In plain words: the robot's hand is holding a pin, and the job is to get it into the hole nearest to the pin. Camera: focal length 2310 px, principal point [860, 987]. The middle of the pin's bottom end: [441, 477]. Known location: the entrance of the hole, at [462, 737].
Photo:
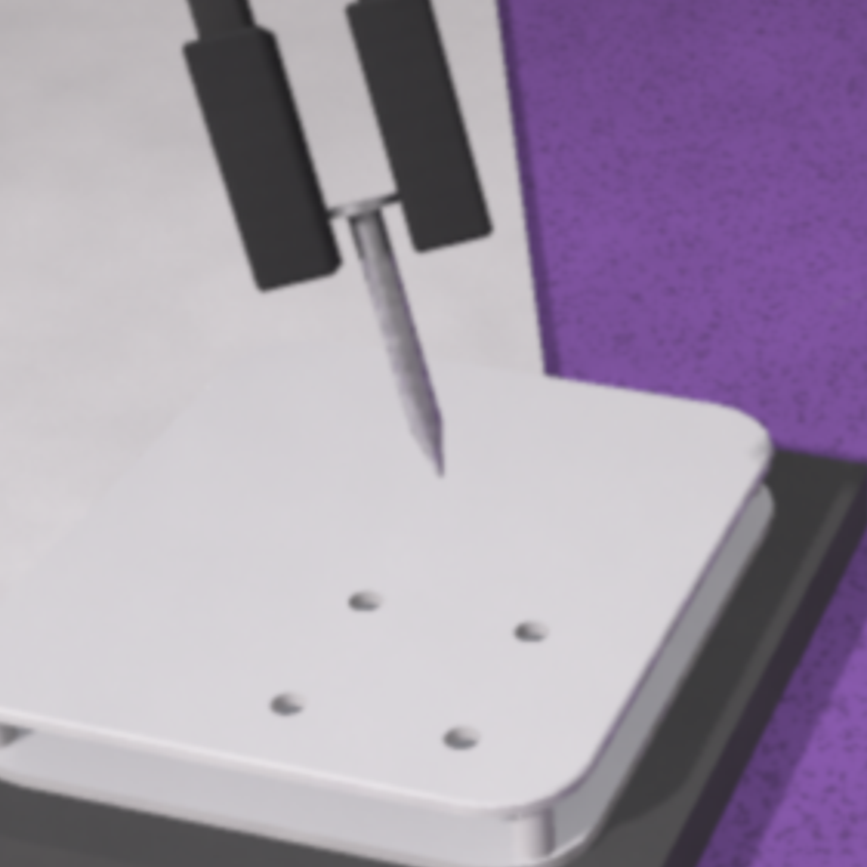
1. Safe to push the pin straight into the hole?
No. Tilt the pin's upper end 9.4° to the right and 23.9° toward the viewer, pivoting on its lower end. Move the pin 1.3 mm to the left and 3.1 mm away from the viewer. Then push it straight in.
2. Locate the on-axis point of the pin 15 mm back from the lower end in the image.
[399, 334]
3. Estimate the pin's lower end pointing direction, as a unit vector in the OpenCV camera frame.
[0.22, 0.90, 0.37]
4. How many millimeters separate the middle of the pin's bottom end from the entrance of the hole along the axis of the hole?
37.0 mm
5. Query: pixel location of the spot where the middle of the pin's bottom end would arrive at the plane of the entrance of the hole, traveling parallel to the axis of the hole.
[474, 752]
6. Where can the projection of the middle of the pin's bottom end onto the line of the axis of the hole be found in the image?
[427, 462]
